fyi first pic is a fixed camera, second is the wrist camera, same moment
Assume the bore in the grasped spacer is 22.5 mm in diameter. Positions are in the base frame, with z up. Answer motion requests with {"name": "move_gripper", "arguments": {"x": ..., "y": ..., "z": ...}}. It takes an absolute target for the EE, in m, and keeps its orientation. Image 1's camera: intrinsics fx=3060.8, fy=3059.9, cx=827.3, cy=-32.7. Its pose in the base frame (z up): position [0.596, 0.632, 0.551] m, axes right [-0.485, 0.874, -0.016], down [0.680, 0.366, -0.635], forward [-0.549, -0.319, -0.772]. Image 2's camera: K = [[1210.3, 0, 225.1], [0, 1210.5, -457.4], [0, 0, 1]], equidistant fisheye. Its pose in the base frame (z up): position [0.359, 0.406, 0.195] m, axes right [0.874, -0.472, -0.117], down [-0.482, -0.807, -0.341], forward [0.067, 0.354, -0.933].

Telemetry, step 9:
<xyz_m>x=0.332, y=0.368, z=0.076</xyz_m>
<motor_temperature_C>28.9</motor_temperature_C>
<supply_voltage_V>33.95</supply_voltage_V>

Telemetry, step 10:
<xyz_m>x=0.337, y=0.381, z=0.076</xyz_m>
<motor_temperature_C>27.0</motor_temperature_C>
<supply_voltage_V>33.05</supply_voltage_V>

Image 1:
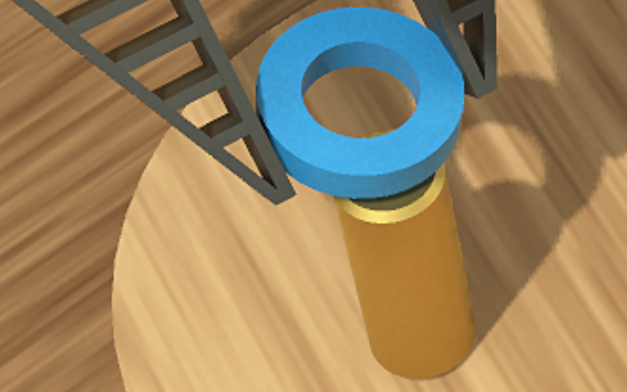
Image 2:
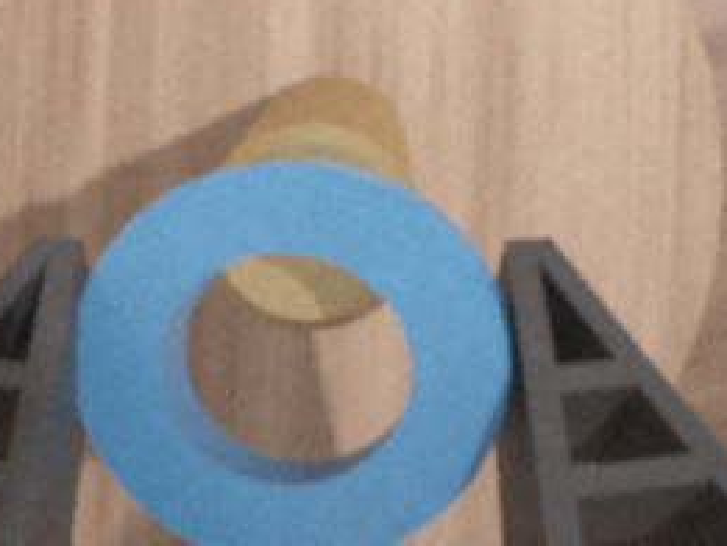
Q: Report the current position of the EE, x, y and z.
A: x=0.337, y=0.381, z=0.076

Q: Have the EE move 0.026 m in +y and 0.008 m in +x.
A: {"name": "move_gripper", "arguments": {"x": 0.345, "y": 0.407, "z": 0.076}}
